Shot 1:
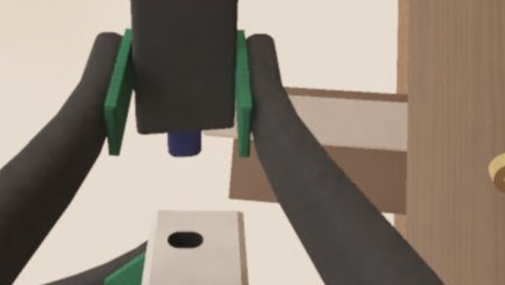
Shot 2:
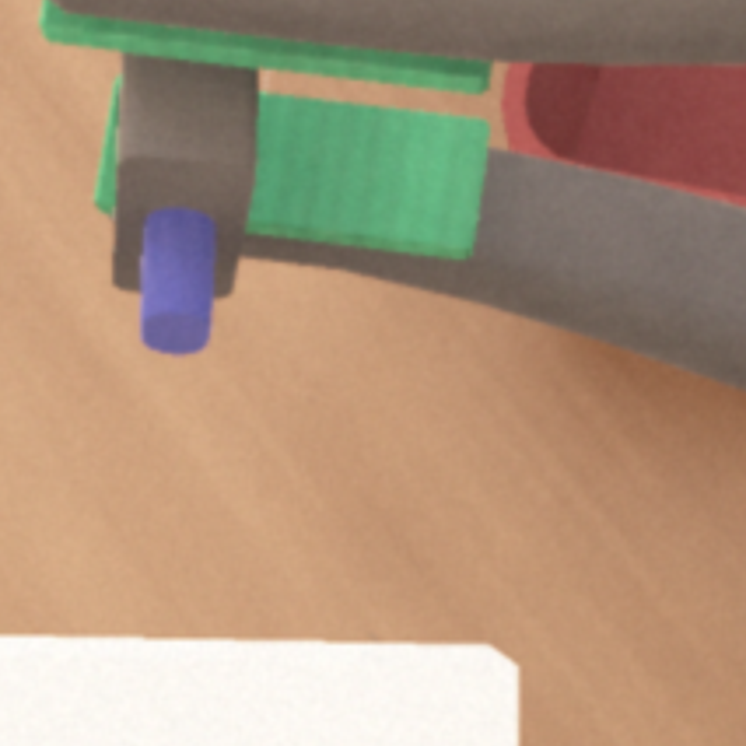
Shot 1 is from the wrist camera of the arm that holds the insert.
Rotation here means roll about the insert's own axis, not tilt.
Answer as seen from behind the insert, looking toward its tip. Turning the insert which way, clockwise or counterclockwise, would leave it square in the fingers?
clockwise

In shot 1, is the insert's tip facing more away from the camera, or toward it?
away

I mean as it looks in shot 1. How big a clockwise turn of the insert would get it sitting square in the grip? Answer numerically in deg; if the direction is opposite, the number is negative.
10
